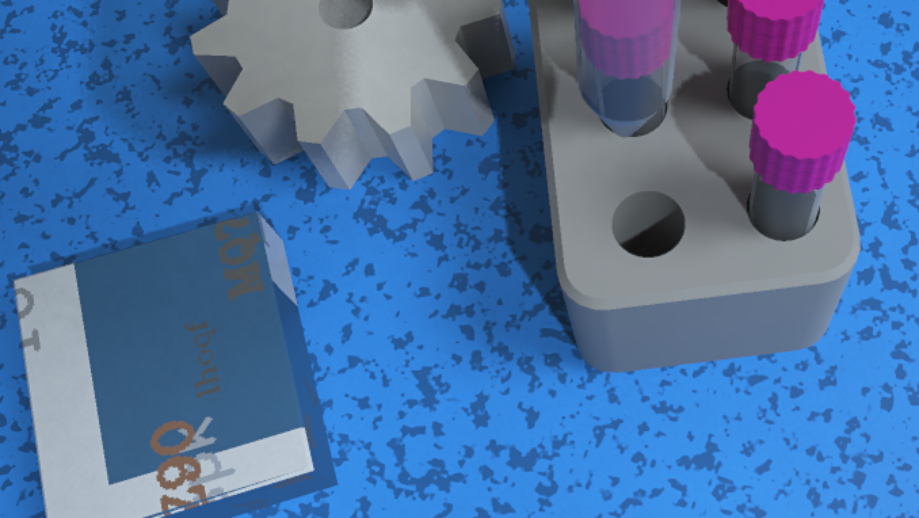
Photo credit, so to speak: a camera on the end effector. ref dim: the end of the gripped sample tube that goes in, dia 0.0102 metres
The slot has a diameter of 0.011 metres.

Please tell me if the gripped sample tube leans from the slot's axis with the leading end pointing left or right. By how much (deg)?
3 deg left
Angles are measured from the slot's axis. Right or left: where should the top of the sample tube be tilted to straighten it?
left
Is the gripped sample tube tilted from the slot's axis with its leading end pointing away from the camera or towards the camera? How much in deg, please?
0 deg
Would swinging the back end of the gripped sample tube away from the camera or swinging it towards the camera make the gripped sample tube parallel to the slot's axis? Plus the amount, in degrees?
0 deg
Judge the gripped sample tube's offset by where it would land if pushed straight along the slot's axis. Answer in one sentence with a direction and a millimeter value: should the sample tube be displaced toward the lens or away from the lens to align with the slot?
It should be displaced 3.5 mm away from the lens.
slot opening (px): [648, 223]
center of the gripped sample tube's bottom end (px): [624, 127]
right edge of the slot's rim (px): [685, 221]
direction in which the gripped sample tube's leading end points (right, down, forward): [-0.05, 0.29, 0.96]
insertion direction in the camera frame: [0.01, 0.28, 0.96]
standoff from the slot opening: 31.9 mm
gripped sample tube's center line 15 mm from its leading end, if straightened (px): [617, 46]
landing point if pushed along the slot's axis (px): [634, 246]
